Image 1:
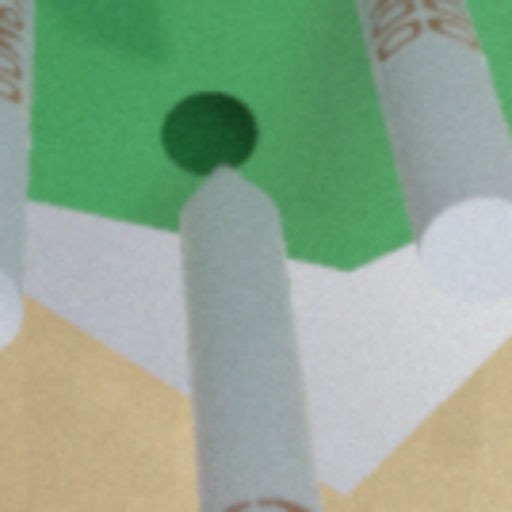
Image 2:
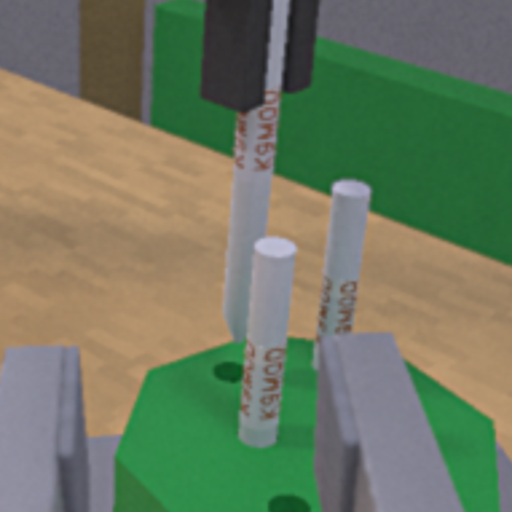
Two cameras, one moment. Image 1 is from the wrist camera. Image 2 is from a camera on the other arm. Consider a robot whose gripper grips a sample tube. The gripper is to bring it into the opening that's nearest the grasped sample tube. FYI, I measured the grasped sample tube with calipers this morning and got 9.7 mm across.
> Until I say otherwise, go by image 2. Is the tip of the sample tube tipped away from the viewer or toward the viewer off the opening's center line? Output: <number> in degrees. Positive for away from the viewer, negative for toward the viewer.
0

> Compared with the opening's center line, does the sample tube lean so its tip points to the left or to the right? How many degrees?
0°

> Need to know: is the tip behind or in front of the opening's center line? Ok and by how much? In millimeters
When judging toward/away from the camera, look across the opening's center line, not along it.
1.9 mm in front

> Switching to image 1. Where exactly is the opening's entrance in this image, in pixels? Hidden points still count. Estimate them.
(209, 134)

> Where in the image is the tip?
(224, 176)

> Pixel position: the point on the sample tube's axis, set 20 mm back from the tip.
(237, 295)

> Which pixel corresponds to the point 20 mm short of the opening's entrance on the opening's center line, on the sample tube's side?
(221, 243)

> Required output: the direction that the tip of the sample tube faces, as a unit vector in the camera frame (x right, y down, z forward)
[0.00, -0.40, 0.92]

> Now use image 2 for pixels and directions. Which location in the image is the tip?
(237, 341)

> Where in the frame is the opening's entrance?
(231, 372)

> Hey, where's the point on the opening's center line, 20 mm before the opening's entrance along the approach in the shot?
(235, 310)

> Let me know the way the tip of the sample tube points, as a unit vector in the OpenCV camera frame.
[-0.04, 0.88, 0.48]

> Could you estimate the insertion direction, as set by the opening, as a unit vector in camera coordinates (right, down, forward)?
[-0.04, 0.88, 0.47]

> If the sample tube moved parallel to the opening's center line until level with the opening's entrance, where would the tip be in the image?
(235, 376)

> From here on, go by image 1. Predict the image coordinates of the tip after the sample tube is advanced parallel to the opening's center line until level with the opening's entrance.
(217, 116)
